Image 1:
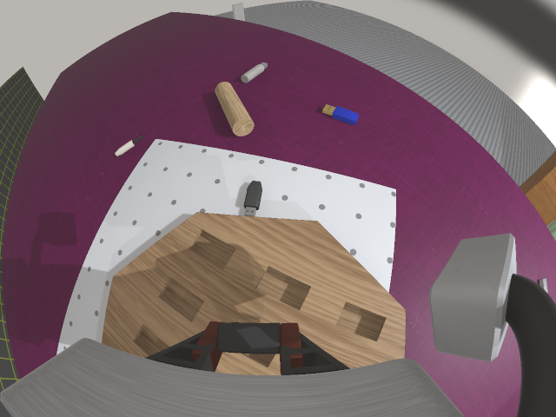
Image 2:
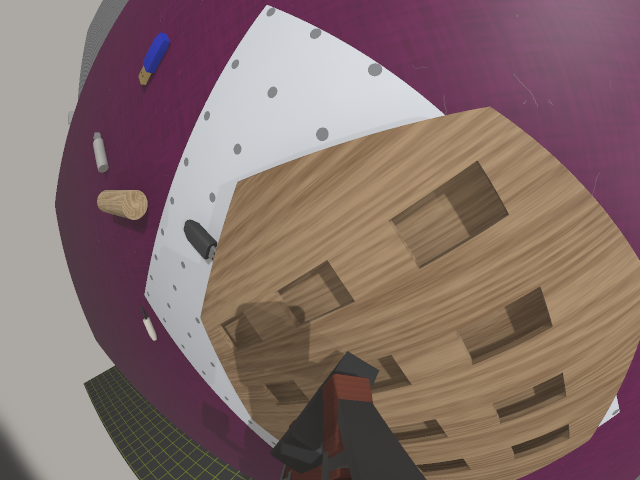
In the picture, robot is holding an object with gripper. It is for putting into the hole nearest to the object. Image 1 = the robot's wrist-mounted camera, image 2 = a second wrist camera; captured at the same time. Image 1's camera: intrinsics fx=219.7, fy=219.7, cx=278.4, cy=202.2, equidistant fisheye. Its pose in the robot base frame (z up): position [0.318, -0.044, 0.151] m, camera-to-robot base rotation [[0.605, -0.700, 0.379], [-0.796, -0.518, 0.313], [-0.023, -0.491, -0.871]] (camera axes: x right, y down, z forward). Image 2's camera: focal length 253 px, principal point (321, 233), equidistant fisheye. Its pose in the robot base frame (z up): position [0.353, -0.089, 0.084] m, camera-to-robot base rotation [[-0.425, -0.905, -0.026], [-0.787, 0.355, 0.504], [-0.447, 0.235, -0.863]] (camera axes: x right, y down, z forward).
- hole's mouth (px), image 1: (251, 344)
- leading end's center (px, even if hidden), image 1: (257, 333)
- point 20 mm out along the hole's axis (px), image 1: (246, 349)
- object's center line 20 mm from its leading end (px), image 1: (252, 336)
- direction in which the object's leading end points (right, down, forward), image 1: [0.02, 0.49, 0.87]
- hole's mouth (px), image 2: (368, 379)
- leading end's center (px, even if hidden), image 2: (347, 378)
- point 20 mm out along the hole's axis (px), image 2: (349, 417)
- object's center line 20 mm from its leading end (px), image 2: (322, 419)
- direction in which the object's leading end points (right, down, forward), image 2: [0.45, -0.23, 0.86]
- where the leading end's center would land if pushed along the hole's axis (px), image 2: (356, 363)
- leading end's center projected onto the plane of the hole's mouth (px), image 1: (258, 332)
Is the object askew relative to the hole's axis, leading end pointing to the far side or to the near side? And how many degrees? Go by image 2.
0°
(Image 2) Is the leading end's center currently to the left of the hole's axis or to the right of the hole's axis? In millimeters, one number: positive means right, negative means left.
-7.1
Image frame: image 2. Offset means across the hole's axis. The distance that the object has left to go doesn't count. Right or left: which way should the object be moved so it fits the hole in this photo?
right
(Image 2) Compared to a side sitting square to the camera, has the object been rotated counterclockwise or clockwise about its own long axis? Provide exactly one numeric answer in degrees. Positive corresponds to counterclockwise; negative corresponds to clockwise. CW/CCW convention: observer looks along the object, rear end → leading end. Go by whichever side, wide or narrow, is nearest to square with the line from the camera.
-7
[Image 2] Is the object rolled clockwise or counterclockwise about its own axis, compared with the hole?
counterclockwise
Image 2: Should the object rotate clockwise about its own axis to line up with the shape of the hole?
yes
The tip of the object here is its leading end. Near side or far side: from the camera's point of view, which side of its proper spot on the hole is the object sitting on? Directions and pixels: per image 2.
Near side
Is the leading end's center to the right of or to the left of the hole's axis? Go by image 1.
right
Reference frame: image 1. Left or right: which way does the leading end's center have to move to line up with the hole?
left
